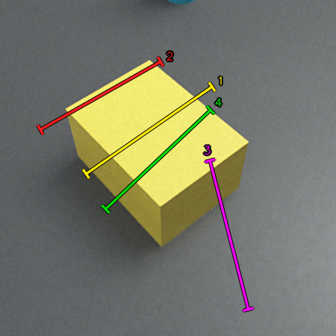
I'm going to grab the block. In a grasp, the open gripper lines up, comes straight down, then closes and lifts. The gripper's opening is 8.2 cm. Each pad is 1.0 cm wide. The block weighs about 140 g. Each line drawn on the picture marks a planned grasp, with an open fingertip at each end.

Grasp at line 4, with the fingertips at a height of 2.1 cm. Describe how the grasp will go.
It's held firmly, and lifts cleanly.
